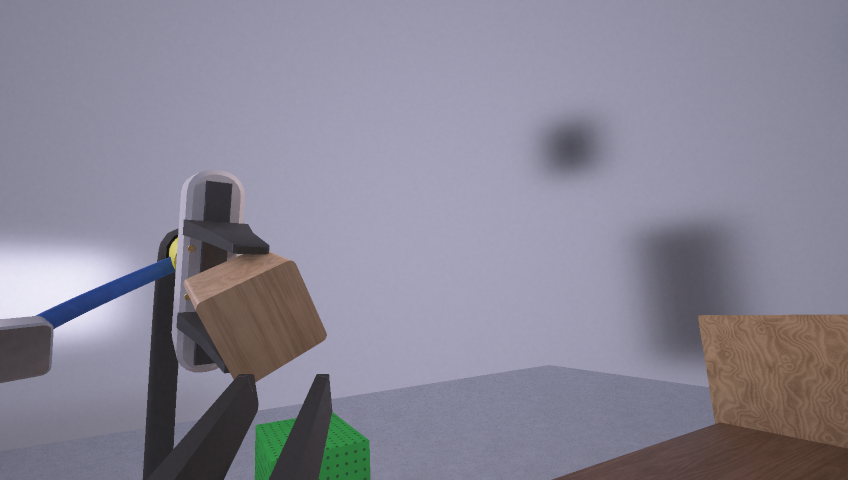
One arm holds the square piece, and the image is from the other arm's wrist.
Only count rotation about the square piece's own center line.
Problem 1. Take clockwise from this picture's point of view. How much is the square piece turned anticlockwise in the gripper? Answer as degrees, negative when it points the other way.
28

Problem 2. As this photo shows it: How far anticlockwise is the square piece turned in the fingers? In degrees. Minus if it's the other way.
28

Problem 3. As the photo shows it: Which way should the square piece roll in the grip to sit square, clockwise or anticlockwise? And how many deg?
28° clockwise
